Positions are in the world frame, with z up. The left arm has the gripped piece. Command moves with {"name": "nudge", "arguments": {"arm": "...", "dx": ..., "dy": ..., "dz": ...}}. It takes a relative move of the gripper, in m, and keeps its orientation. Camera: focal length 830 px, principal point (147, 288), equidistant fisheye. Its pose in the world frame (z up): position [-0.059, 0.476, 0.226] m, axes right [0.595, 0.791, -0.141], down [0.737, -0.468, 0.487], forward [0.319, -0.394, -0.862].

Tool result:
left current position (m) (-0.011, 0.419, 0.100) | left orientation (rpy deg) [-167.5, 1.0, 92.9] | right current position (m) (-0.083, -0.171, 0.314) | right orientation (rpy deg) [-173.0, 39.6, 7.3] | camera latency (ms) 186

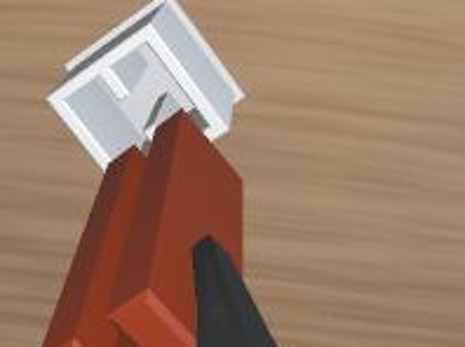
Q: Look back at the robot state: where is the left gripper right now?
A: (-0.011, 0.419, 0.100)
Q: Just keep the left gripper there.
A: {"name": "nudge", "arguments": {"arm": "left", "dx": 0.000, "dy": 0.000, "dz": 0.000}}
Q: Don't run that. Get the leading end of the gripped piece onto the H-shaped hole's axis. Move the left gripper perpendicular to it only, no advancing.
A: {"name": "nudge", "arguments": {"arm": "left", "dx": -0.015, "dy": -0.002, "dz": 0.000}}
